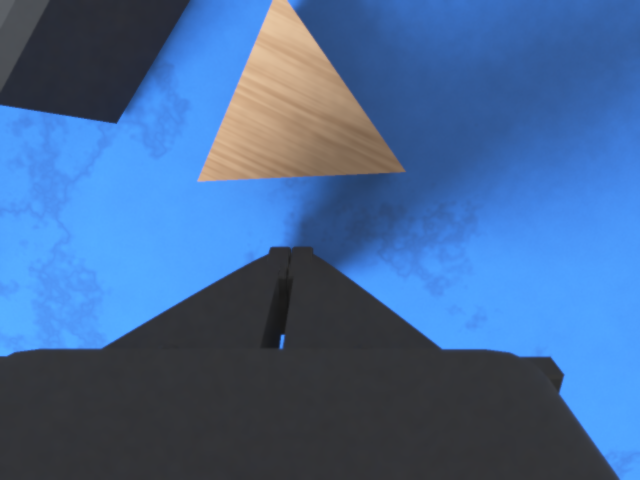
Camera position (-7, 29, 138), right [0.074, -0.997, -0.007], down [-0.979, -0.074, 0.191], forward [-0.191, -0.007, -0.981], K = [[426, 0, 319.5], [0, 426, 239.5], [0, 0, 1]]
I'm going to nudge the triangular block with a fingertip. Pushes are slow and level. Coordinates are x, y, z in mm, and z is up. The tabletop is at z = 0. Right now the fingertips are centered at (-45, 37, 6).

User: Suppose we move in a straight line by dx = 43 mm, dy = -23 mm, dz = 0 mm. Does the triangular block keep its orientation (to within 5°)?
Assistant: No.

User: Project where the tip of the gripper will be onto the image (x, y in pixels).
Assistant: (377, 143)

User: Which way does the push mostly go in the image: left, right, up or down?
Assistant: up

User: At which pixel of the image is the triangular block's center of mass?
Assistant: (296, 120)

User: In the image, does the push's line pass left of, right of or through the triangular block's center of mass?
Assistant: Right of it

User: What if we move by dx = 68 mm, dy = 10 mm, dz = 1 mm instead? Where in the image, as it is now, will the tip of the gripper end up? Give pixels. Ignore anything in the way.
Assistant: (273, 45)

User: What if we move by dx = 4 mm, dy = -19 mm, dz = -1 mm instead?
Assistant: (351, 265)

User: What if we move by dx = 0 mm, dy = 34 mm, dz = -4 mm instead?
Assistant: (191, 262)

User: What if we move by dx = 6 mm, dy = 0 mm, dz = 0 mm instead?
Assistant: (292, 254)
